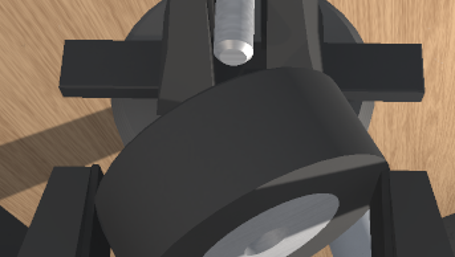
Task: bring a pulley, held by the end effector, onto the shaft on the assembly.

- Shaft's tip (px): (233, 57)
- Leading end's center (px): (220, 158)
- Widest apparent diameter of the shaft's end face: 27 px
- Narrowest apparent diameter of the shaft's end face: 17 px
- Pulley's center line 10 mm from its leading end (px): (245, 202)
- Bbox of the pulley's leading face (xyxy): [93, 63, 337, 233]
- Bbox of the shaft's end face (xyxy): [219, 48, 246, 65]
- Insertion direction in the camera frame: [0.02, -0.93, 0.37]
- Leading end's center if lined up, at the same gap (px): (228, 169)
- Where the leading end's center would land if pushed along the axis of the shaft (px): (225, 43)
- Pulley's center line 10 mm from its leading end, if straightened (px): (218, 207)
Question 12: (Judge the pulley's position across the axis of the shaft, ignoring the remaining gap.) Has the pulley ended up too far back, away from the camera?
No
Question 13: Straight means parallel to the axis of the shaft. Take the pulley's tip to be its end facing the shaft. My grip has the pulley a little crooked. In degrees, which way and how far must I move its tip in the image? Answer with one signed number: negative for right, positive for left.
-29°
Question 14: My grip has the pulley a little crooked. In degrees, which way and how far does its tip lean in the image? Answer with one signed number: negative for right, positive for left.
29°
